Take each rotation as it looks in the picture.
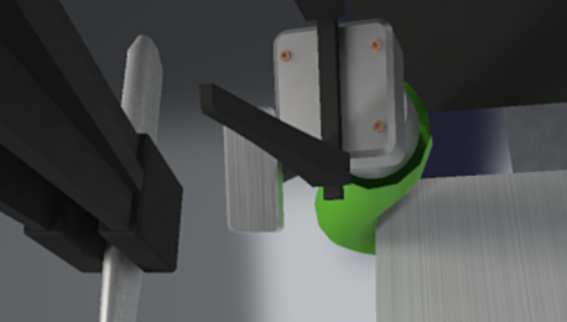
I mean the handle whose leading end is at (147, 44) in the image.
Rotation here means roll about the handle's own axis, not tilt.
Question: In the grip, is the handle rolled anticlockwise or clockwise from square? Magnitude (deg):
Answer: 5.2° anticlockwise
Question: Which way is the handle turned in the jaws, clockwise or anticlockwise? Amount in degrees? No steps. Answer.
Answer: 5.2° anticlockwise
